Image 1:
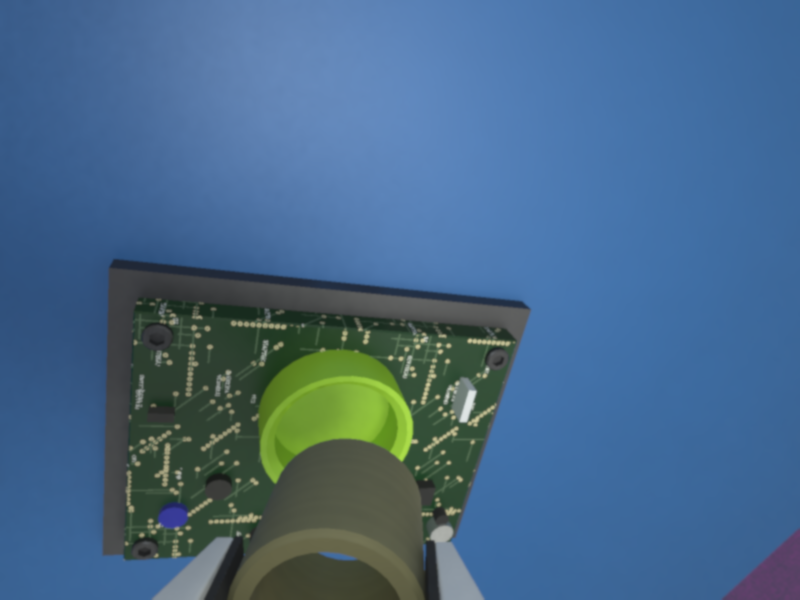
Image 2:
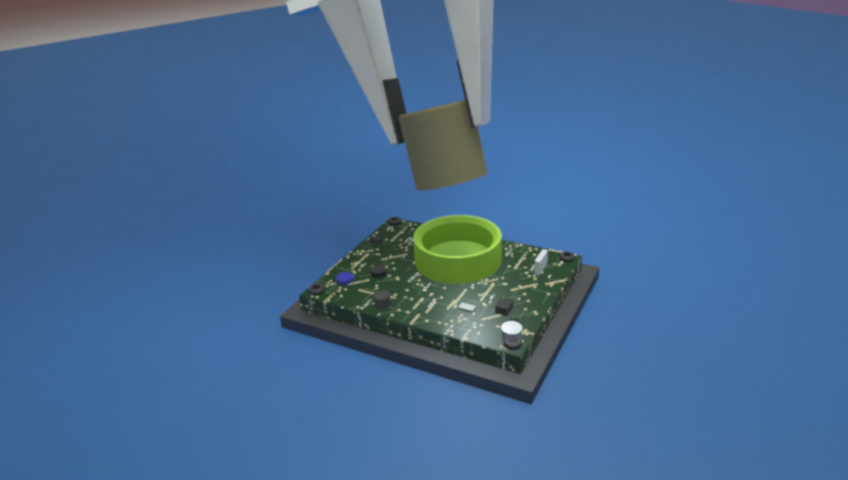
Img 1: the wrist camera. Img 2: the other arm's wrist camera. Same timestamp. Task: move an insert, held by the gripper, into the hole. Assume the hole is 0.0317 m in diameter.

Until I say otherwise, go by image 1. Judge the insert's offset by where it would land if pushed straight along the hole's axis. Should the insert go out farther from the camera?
Yes
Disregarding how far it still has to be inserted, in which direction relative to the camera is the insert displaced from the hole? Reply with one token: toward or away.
toward
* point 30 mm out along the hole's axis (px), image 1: (362, 534)
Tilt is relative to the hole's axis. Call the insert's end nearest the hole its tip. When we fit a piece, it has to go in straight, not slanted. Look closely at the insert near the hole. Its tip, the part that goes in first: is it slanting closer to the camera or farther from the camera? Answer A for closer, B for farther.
B
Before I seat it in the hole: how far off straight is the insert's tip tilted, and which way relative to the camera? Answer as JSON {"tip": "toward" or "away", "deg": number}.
{"tip": "away", "deg": 17}
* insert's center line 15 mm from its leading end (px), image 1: (338, 553)
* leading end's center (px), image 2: (451, 181)
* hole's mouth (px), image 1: (339, 441)
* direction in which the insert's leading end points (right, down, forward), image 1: [0.01, -0.20, 0.98]
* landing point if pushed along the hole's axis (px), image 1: (329, 434)
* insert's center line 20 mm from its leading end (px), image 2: (441, 134)
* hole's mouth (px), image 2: (457, 235)
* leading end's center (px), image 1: (346, 507)
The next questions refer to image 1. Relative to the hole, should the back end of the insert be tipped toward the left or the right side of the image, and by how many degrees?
Toward the right side, 13 degrees
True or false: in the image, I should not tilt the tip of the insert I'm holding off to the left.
False
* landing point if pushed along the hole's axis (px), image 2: (453, 231)
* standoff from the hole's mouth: 25 mm
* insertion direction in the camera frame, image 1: [-0.26, -0.41, 0.87]
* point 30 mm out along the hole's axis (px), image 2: (455, 172)
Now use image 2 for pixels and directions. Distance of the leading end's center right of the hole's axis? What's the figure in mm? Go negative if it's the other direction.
-2
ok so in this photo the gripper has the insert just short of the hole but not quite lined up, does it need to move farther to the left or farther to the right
farther to the right
